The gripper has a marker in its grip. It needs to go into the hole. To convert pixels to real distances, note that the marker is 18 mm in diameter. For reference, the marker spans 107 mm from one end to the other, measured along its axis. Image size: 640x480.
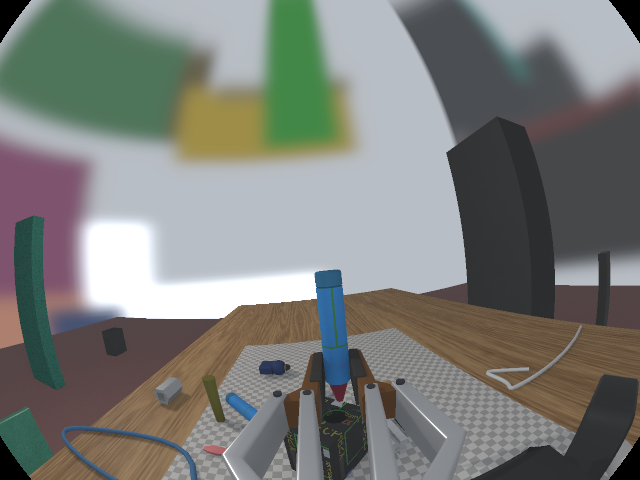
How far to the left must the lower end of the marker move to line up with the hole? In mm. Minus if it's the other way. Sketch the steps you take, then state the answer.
Bottom at (340, 406), hole at (335, 415)
Gap along the axis ≈ 14.4 mm
Pushed straight in, it lands at (341, 419)
Its miss has a component of 6.0 px to the right
Scale that way ≈ 1.25 px/mm
Offset = 6.0 / 1.25 = 4.8 mm
Answer: 4.8

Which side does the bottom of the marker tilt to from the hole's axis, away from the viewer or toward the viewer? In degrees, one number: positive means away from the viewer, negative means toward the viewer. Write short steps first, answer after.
If it were straight, the marker would be seen about 54° from end-on
It's seen about 54° from end-on
Its back end leans 54 - 54 = 0°
Answer: 0

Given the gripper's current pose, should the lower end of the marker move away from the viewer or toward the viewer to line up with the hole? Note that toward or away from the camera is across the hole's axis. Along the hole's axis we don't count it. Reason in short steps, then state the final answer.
Bottom at (340, 406), hole at (335, 415)
Gap along the axis ≈ 14.4 mm
Pushed straight in, it lands at (341, 419)
Its miss has a component of 4.9 px toward the viewer
Scale that way ≈ 0.71 px/mm
Offset = 4.9 / 0.71 = 6.9 mm
Answer: Away

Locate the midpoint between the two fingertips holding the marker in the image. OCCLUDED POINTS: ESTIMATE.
(336, 363)

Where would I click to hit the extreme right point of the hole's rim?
(348, 413)

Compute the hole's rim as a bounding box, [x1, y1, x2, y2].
[322, 408, 348, 423]

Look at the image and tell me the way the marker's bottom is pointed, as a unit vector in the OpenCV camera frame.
[0.10, 0.99, -0.09]

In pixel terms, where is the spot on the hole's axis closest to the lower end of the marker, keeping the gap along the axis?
(334, 402)

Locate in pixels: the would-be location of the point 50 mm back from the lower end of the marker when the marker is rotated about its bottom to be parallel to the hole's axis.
(335, 350)
